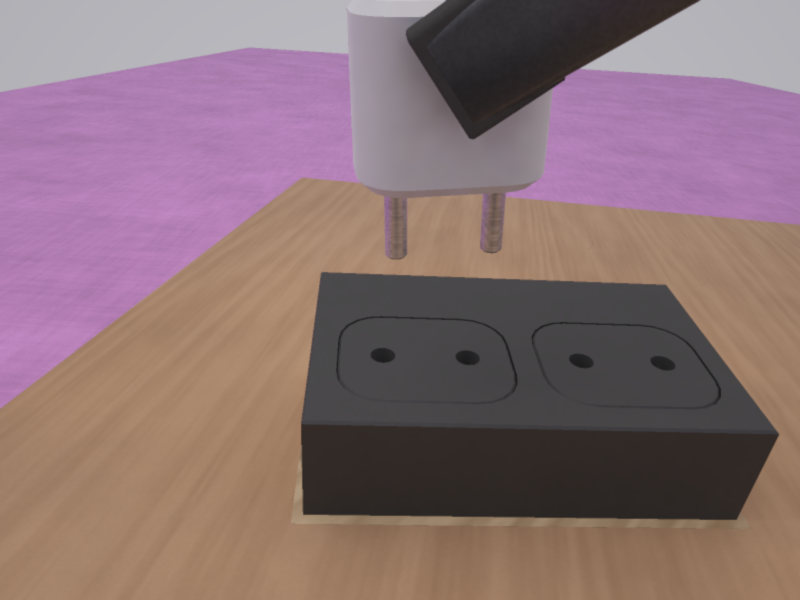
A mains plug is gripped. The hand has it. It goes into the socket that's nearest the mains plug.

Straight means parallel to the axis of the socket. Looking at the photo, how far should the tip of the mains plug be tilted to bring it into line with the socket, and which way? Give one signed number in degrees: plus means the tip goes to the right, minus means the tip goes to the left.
-4.2°
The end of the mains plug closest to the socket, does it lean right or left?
It leans right.
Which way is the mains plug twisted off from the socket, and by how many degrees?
Counterclockwise, 5.7°
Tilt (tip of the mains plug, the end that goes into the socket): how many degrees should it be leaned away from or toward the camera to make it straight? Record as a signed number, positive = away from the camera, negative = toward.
1.8°
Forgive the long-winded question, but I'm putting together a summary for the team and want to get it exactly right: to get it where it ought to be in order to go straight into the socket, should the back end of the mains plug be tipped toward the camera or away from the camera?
Toward
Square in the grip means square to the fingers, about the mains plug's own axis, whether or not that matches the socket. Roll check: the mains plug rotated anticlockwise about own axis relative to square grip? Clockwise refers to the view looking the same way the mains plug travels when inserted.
Yes
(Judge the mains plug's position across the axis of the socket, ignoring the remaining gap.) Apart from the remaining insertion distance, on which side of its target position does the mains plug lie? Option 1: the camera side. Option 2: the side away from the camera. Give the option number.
1
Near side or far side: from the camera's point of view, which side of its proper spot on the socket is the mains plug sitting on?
Near side
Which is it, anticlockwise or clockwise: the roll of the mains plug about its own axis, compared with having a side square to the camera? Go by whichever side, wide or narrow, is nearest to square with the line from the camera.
Anticlockwise
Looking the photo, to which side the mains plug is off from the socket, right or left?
Right
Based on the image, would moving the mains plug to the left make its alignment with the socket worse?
No
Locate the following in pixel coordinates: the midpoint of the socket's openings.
(425, 356)
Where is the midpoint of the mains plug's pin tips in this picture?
(443, 252)
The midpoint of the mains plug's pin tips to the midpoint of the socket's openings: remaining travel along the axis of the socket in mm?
27.2 mm
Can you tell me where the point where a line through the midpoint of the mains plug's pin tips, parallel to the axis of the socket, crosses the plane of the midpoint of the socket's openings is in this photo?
(431, 362)
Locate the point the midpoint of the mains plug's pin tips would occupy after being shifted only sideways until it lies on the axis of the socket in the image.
(436, 247)
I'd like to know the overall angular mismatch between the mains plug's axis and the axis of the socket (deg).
4.6
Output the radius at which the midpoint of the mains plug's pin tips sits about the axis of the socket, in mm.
2.5
